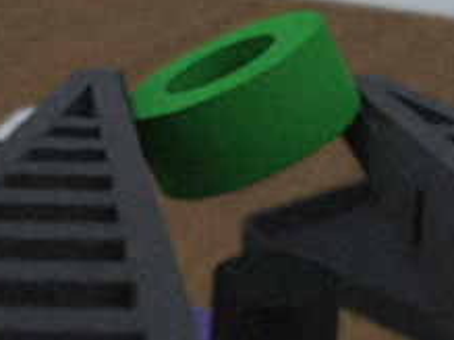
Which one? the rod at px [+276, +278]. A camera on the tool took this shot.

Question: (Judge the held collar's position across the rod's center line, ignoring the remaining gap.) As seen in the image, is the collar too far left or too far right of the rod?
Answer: Too far left
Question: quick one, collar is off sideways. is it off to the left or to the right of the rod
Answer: to the left
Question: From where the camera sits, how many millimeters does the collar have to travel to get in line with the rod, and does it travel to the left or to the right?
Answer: 2.5 mm, to the right
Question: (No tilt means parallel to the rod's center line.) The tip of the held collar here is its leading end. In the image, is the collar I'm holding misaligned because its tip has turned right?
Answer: Yes
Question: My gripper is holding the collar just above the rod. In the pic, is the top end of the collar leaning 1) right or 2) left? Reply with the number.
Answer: 2
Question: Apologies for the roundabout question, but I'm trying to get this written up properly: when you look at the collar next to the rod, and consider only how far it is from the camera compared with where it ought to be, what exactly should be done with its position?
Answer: Move it closer to the camera
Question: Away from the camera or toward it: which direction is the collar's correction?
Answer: Toward the camera.
